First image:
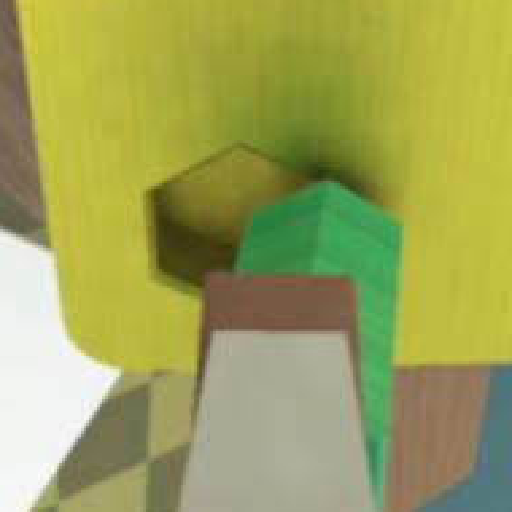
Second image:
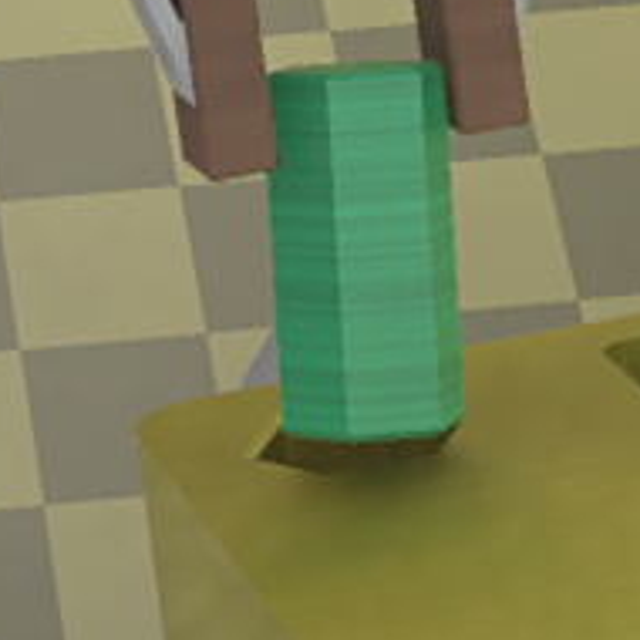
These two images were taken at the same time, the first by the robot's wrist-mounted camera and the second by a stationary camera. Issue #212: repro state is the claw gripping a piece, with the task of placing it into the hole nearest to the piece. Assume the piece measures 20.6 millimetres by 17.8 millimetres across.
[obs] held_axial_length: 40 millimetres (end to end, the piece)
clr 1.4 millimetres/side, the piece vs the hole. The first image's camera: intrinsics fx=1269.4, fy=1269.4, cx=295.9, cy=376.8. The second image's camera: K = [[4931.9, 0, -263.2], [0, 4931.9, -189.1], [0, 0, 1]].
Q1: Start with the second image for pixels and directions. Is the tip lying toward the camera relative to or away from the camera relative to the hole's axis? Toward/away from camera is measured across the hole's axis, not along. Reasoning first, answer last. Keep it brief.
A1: The second image: tip at (374, 429), hole at (354, 434)
The first image: tip at (325, 252), hole at (241, 235)
Let g be the gap along the axis, d the offset away from the second image's camera, and s the offset to the right in the second image
s ≈ 2.2 mm
In the second image it looks 0.3 mm out along the axis: 0.95 g + 0.32 d = 0.3
In the first image it looks 9.9 mm across the axis (right is positive): -0.97 d + 0.26 s = 9.9
Solving: g = 3.6 mm, d = -9.6 mm
Answer: Toward
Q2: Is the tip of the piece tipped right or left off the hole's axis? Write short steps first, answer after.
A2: Tip at (374, 429)
30 mm back along its center line: (357, 155)
If it were straight, that would be at (340, 166)
The difference has a component of 18.8 px right
At about 9.25 px/mm, that's 18.8 / 9.25 = 2.0 mm
Its tail end leans asin(2.0 / 30) = 4° that way, so its tip points left
Answer: Left
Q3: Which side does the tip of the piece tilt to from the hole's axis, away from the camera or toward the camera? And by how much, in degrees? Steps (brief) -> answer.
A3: If it were straight, the piece would be seen about 71° from end-on
It's seen about 82° from end-on
Its tail end leans 82 - 71 = 11° away from the camera, so its tip points toward the camera
Answer: Toward, 11°
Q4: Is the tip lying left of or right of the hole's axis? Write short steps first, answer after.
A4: Tip at (374, 429), hole at (354, 434)
Gap along the axis ≈ 3.6 mm
Pushed straight in, it lands at (378, 460)
Its miss has a component of 20.0 px right
Scale that way ≈ 9.11 px/mm
Offset = 20.0 / 9.11 = 2.2 mm
Answer: Right
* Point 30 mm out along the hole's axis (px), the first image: (249, 412)
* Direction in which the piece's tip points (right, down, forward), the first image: [0.11, -0.60, 0.79]
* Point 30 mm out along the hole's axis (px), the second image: (321, 176)
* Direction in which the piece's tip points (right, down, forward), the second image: [0.06, 1.00, 0.01]
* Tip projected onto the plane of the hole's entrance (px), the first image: (323, 234)
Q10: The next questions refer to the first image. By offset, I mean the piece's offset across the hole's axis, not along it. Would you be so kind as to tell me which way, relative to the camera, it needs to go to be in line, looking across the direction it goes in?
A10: Toward the camera
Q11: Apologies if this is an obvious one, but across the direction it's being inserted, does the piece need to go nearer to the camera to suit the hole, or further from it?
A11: nearer
